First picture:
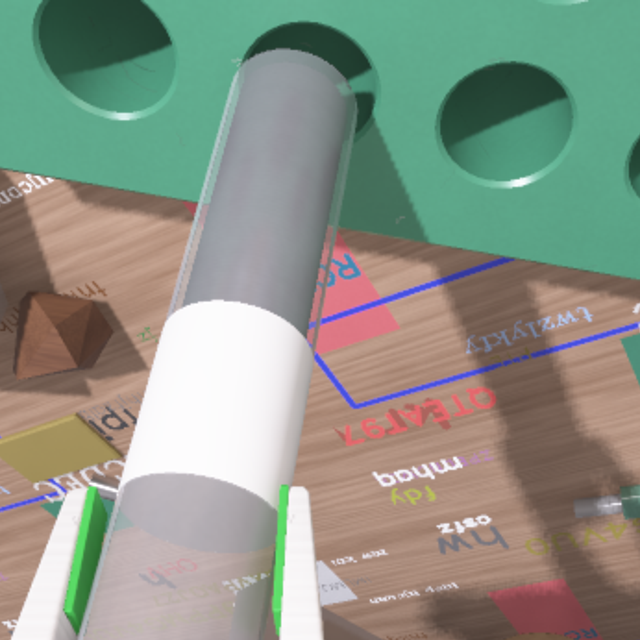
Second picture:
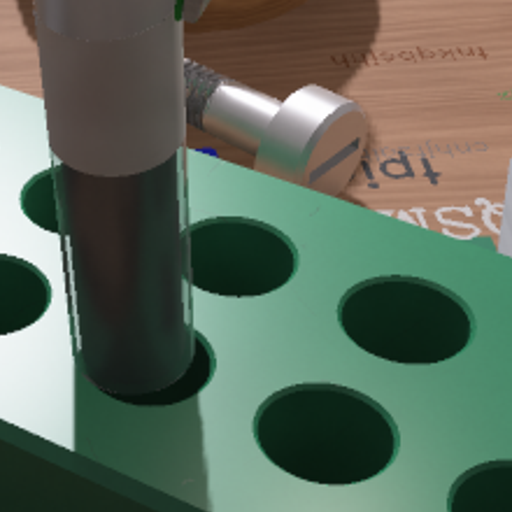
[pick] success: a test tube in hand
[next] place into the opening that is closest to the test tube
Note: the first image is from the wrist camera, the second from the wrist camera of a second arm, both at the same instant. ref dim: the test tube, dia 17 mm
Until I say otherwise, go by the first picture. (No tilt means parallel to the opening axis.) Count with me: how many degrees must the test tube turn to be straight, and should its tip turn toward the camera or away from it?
7 degrees, away from the camera.
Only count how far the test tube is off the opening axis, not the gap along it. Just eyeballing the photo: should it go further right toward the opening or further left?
It should go further right.
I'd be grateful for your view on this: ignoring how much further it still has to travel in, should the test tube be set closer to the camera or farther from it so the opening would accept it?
closer
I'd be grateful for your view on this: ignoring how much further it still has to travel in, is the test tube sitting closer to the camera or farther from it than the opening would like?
farther
